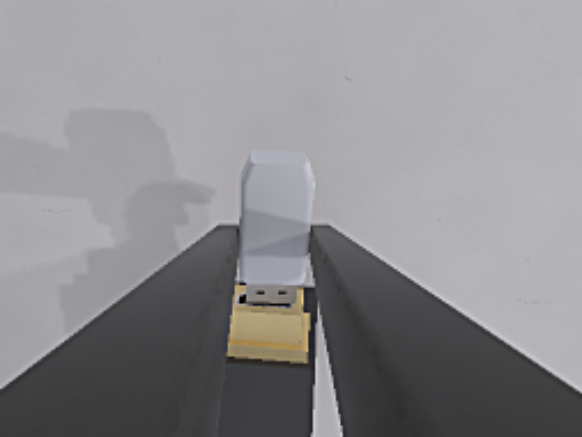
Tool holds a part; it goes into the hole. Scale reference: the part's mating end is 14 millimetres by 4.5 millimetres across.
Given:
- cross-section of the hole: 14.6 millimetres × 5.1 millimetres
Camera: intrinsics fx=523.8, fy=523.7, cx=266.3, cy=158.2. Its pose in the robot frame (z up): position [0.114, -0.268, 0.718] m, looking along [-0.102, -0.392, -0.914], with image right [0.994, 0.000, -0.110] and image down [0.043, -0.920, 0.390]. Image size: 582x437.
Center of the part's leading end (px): [270, 297]
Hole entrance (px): [264, 299]
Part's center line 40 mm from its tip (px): [277, 179]
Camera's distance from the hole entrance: 15.3 cm
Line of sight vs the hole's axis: 52°
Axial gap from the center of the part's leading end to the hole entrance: 0.7 mm
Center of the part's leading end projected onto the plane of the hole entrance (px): [270, 299]
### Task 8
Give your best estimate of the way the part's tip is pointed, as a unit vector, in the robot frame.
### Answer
[-0.05, -0.99, -0.14]
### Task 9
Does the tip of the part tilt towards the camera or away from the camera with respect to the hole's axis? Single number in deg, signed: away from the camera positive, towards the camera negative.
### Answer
9
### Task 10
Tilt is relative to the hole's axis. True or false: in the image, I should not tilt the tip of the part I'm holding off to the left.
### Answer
True
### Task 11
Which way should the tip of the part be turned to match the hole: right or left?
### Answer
Right
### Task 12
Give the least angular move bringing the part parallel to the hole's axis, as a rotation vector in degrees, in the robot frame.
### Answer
[-8, 0, 3]
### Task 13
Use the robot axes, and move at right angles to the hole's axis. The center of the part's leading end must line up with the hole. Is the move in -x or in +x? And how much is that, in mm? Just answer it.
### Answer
-x, 1.6 mm
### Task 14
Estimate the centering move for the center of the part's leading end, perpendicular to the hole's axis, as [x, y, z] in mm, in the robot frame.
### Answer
[-1.6, 0.0, 0.1]
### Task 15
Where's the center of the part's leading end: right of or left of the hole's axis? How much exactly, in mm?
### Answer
Right, 1.6 mm
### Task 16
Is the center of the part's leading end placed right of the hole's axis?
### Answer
Yes
